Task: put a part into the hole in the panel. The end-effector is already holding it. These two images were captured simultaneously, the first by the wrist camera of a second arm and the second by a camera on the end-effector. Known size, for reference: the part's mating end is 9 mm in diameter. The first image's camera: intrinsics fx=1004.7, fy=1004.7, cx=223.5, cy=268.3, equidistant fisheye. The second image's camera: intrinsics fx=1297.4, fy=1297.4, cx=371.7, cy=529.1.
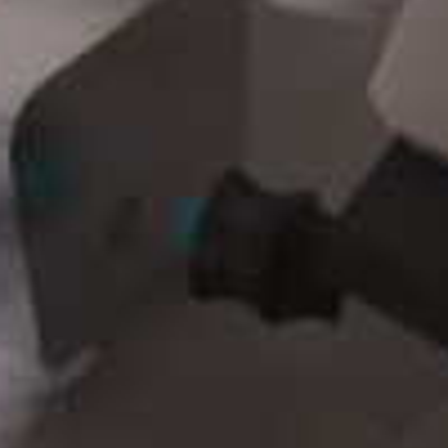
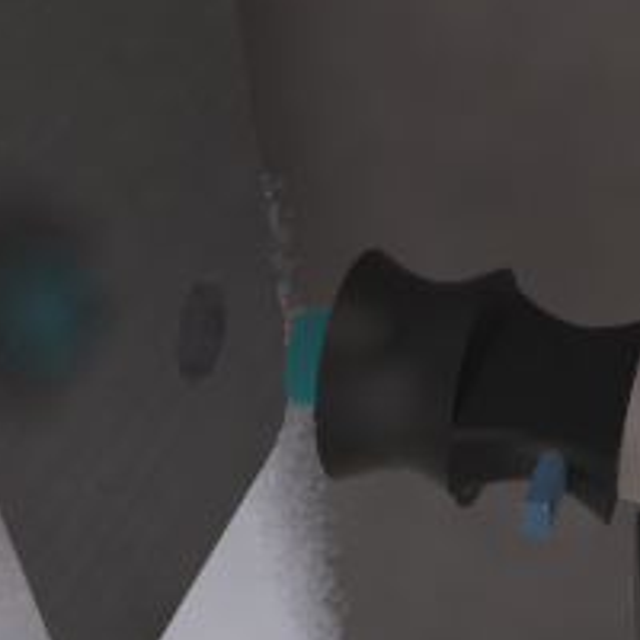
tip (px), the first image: (188, 226)
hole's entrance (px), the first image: (121, 220)
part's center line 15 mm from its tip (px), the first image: (279, 254)
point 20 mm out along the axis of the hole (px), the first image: (237, 257)
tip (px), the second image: (303, 357)
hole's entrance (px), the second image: (202, 332)
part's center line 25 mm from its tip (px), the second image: (577, 404)
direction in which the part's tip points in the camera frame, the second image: [-0.93, -0.20, 0.29]
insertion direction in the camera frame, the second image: [-0.94, -0.21, 0.28]
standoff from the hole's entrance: 11 mm
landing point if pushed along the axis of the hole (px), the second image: (190, 336)
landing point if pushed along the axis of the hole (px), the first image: (124, 206)

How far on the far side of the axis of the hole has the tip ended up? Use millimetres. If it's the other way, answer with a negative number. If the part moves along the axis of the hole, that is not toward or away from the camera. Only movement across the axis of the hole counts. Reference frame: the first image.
-1

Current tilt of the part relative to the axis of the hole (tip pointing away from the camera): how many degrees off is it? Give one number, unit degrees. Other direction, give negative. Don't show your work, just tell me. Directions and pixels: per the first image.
-1

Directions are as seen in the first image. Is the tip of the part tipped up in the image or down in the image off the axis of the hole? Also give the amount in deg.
0 degrees

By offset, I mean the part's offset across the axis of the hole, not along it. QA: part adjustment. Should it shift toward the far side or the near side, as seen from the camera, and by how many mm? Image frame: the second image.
Far side, 2 mm
